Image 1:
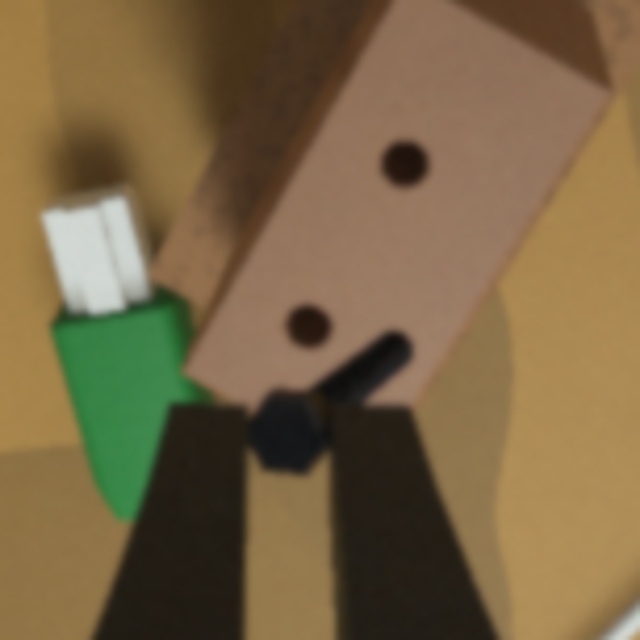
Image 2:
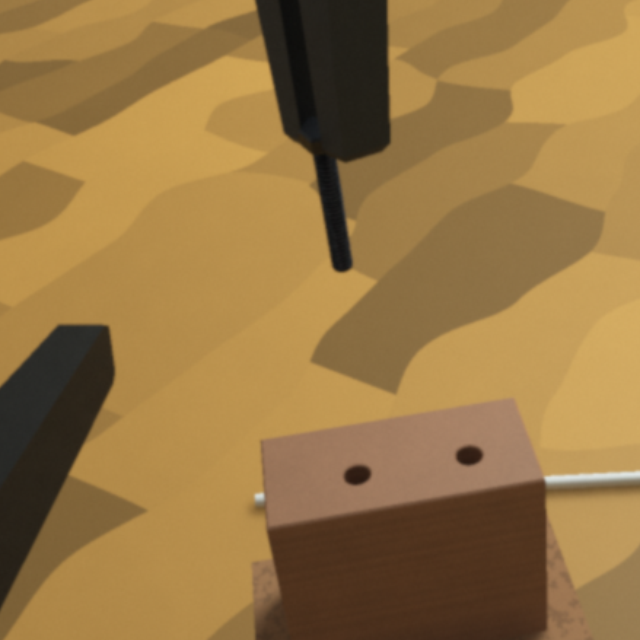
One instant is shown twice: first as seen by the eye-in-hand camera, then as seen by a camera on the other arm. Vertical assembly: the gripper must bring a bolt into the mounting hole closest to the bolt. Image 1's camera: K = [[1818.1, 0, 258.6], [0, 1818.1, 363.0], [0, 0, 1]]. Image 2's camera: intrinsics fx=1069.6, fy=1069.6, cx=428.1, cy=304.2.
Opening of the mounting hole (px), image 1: x=404, y=163
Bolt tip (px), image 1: x=395, y=349
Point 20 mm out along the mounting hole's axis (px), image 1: x=393, y=232
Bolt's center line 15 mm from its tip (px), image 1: x=333, y=398
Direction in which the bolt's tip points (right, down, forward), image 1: [0.33, -0.21, 0.92]
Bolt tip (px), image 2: x=342, y=265
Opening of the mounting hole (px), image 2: x=356, y=474
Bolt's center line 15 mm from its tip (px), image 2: x=329, y=186
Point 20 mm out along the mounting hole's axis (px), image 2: x=341, y=373
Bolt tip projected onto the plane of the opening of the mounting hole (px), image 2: x=369, y=461
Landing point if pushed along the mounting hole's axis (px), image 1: x=415, y=199

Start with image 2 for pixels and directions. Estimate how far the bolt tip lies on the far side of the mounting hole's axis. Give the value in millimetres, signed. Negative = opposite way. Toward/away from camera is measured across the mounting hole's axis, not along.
2.5

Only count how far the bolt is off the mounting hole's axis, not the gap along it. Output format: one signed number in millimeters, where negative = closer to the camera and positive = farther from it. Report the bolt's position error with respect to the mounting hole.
2.5

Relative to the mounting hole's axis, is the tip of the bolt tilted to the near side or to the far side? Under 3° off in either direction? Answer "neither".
Far side

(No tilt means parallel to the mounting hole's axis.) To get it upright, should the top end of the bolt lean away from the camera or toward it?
away
